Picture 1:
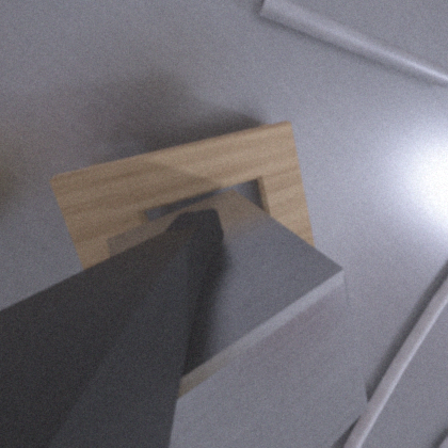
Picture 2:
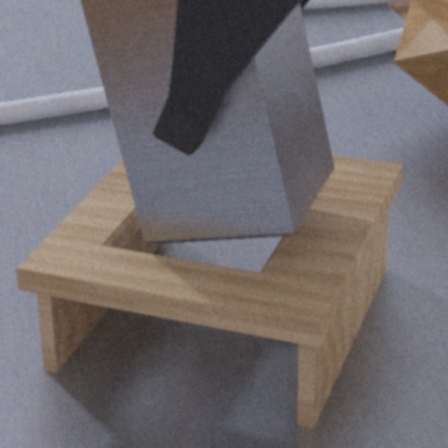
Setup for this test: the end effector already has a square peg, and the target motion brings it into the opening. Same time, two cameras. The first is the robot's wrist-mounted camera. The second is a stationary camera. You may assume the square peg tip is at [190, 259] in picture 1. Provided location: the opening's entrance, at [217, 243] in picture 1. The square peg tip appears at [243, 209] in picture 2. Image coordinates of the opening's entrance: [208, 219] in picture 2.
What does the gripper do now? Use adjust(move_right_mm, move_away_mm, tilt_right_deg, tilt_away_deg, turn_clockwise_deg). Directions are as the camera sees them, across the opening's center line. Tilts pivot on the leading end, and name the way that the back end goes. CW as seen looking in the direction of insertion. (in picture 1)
adjust(7.4, -0.7, -13, 0, 1)
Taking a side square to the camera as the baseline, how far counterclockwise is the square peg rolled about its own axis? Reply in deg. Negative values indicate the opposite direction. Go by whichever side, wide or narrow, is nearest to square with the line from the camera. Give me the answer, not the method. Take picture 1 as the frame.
-11
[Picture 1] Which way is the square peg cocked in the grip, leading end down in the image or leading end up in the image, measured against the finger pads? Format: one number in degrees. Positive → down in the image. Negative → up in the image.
0
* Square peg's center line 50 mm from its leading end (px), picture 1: [276, 396]
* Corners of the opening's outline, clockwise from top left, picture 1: [142, 213], [259, 178], [279, 268], [174, 311]
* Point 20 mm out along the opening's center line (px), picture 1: [225, 282]
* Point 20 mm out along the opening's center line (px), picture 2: [206, 129]
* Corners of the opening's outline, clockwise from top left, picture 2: [165, 177], [304, 197], [258, 269], [107, 243]
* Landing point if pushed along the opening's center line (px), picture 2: [243, 225]
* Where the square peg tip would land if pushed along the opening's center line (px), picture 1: [190, 252]
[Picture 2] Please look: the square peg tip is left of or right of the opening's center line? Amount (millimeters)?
Right, 6.9 mm
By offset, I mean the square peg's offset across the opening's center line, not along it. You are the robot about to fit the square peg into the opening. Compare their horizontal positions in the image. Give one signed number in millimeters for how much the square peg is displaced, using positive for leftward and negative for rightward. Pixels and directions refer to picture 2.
-6.9 mm
